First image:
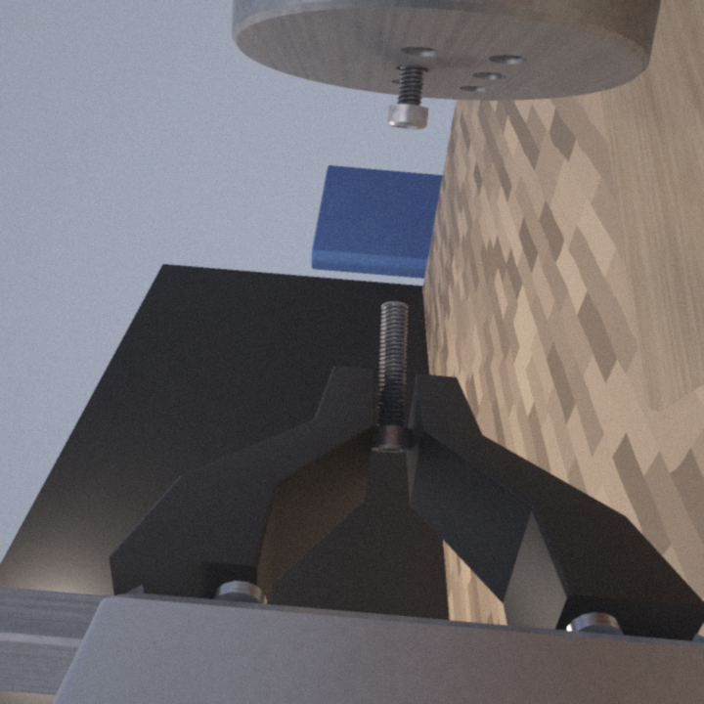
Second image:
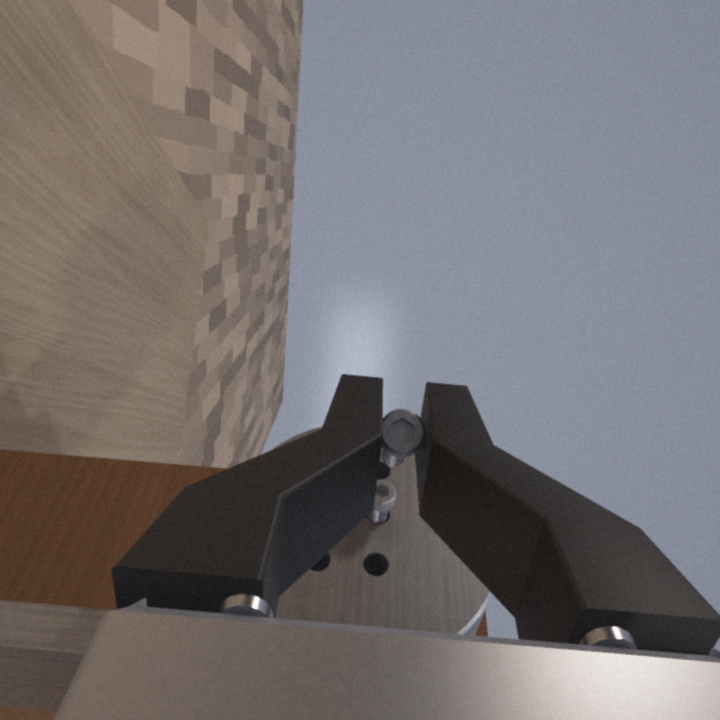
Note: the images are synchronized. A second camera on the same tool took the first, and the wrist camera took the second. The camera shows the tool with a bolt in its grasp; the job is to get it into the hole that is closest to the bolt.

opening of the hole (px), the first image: (420,51)
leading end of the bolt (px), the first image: (394,305)
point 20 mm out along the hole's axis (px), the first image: (407,175)
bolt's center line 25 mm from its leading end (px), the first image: (390,441)
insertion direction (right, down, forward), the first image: [0.08, -0.96, -0.25]
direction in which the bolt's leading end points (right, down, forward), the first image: [0.05, -0.96, 0.28]
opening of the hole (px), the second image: (376,564)
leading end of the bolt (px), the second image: (393,455)
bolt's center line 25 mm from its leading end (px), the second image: (401,432)
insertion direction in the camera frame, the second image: [-0.07, 0.75, 0.66]
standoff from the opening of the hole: 43.3 mm
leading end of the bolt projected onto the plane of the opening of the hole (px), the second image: (375,564)
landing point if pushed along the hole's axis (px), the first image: (420,51)

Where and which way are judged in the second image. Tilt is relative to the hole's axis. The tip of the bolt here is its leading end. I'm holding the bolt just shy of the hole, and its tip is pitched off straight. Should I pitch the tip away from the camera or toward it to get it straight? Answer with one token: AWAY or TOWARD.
TOWARD

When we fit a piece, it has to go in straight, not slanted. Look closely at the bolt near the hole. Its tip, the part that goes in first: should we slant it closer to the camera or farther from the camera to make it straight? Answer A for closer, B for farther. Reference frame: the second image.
A

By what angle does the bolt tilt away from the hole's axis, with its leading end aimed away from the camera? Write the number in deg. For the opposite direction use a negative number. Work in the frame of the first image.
30.5

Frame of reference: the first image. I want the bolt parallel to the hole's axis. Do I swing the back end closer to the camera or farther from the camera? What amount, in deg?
farther, 30.5°

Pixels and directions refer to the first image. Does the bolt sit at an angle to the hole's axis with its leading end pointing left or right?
left

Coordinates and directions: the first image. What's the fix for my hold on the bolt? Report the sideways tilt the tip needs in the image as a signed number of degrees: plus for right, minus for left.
3.7°
